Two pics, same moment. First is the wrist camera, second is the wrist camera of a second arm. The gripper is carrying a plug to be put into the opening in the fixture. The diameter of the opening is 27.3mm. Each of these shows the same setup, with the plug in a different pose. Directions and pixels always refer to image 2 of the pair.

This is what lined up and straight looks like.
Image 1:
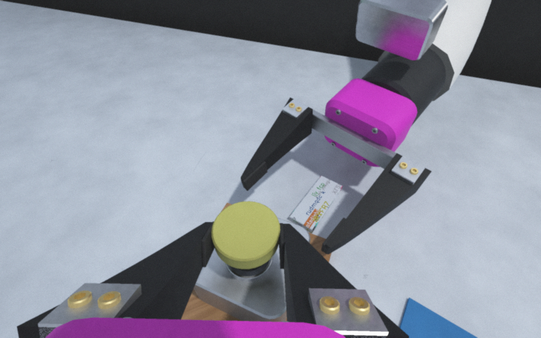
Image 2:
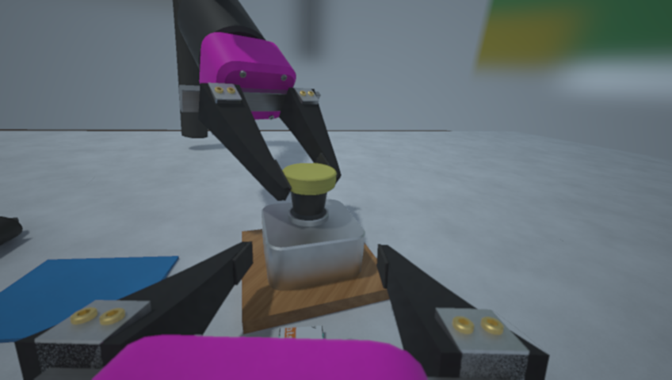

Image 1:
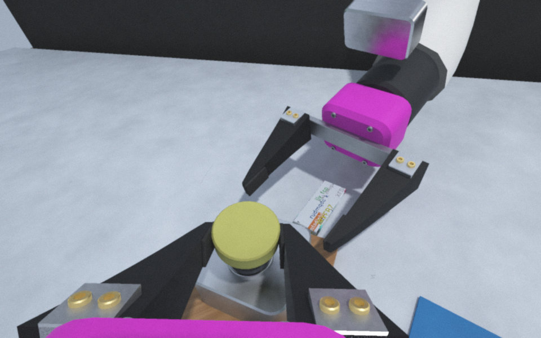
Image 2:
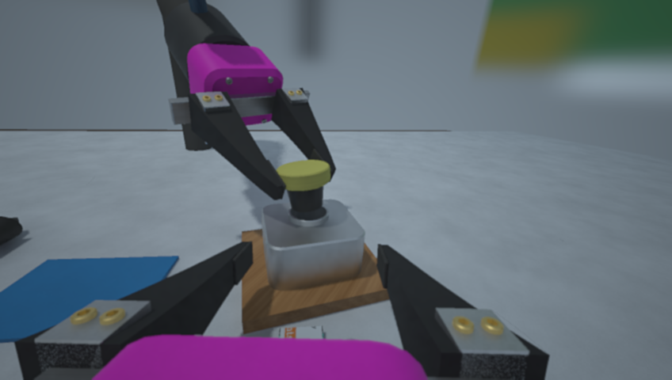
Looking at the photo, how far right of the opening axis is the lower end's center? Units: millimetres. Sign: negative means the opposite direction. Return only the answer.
-1

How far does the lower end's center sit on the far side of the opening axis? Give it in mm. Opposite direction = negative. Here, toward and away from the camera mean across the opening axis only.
2

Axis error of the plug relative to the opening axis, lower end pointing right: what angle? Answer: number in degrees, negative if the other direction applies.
7

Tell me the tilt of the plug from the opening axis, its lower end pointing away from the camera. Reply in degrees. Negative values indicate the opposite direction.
-1
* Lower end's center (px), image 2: (307, 205)

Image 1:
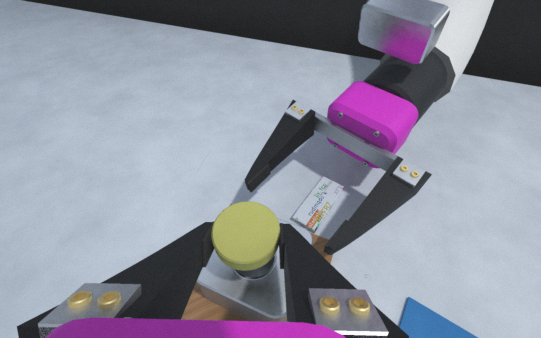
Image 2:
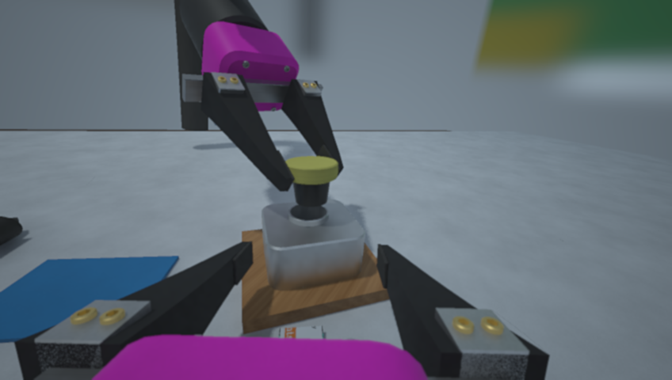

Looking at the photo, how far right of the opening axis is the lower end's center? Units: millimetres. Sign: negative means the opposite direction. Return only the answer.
2

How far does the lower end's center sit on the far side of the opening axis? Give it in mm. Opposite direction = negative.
2

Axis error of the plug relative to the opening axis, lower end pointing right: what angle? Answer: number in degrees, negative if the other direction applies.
2

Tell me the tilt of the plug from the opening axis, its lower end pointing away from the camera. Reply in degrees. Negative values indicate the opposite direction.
-3
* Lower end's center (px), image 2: (311, 200)

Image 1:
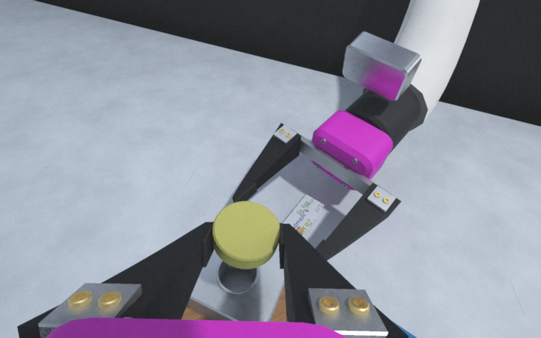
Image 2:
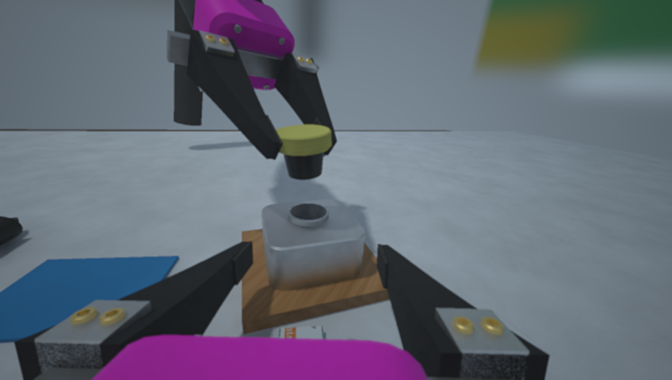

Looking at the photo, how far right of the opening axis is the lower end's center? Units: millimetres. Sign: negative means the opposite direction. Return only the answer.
-3

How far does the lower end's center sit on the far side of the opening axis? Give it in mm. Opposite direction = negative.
-1

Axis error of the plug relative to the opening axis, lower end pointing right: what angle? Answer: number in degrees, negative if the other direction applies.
5

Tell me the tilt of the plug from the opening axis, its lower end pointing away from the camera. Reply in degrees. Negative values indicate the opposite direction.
4
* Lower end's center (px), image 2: (305, 173)

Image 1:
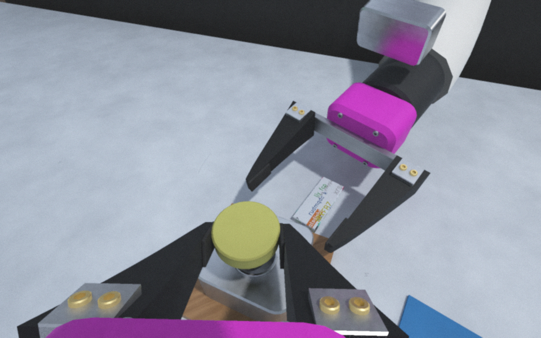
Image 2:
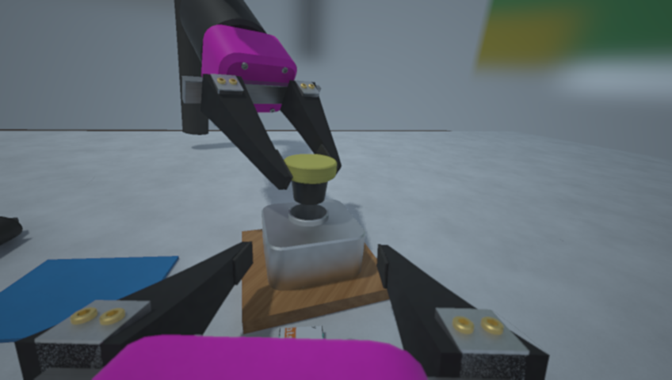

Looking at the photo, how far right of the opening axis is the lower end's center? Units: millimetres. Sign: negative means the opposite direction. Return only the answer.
0

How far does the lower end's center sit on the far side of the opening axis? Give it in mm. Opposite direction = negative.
5

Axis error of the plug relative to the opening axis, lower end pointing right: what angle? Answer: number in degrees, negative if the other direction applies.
0

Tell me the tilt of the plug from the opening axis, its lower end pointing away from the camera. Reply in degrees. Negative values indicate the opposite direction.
0
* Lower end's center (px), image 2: (309, 198)

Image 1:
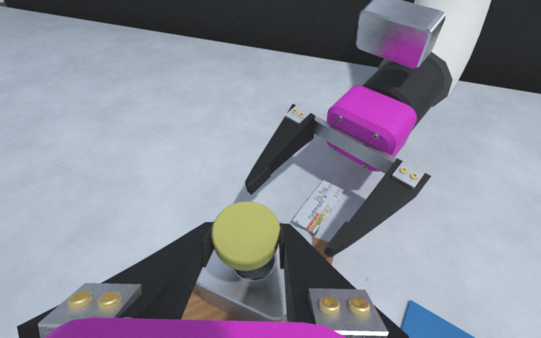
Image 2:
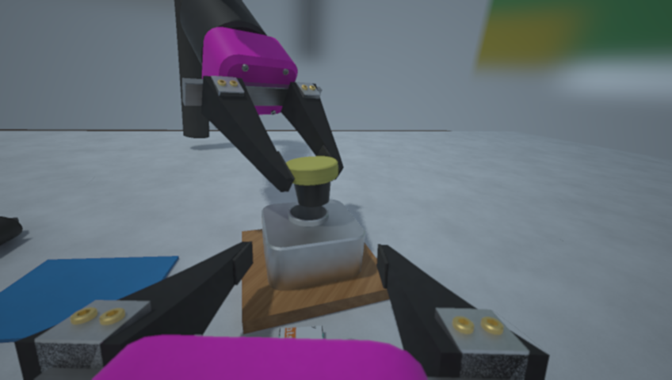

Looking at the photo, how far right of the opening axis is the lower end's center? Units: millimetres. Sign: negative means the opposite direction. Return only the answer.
4

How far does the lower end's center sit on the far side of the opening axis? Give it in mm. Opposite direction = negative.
2

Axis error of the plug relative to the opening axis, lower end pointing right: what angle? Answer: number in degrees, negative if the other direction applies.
5

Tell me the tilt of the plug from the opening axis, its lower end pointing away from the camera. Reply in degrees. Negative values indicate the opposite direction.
-2
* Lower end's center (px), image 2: (313, 200)
